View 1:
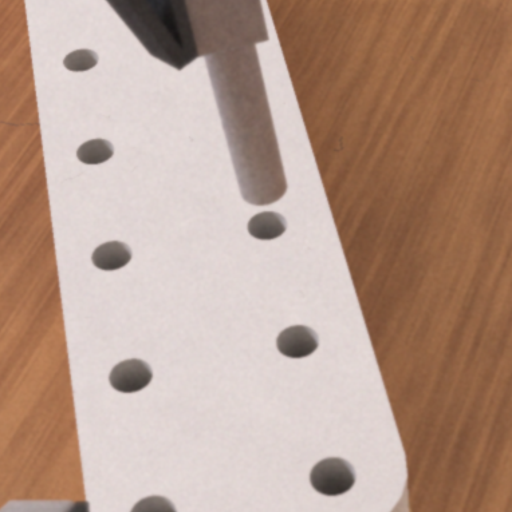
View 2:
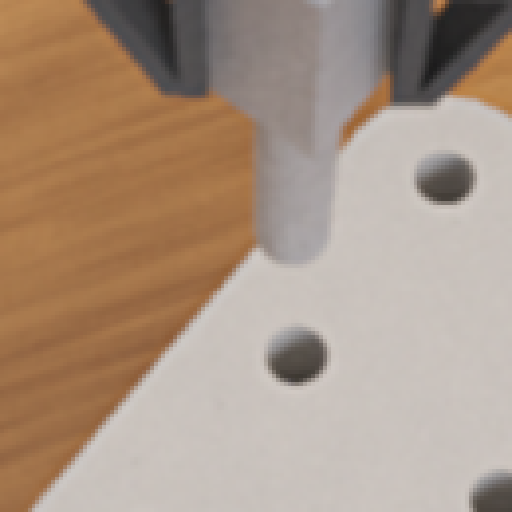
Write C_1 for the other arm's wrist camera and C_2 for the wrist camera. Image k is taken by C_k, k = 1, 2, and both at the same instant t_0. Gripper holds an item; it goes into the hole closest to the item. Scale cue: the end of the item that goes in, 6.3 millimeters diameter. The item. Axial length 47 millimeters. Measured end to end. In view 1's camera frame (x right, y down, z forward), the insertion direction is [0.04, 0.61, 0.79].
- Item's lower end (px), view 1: (263, 188)
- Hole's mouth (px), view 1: (297, 341)
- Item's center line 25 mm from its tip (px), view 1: (226, 36)
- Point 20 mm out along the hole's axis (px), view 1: (285, 249)
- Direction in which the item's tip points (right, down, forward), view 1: [0.11, 0.59, 0.80]
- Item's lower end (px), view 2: (292, 231)
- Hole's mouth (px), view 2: (296, 355)
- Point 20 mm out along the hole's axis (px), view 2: (289, 269)
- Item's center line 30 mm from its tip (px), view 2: (301, 52)
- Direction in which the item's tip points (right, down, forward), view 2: [-0.03, 0.30, 0.95]
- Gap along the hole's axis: 31.2 mm
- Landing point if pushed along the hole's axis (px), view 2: (303, 372)
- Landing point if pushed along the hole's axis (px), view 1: (285, 338)

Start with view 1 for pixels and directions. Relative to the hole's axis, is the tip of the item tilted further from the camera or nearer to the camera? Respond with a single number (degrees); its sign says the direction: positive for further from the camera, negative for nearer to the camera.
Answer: 0.0

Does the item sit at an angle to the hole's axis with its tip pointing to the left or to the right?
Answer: Right

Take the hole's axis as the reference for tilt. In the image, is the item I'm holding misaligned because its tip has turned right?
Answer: Yes

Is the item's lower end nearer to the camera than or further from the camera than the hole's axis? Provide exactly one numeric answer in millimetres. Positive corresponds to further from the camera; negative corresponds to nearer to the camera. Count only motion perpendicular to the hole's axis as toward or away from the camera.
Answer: +0.9
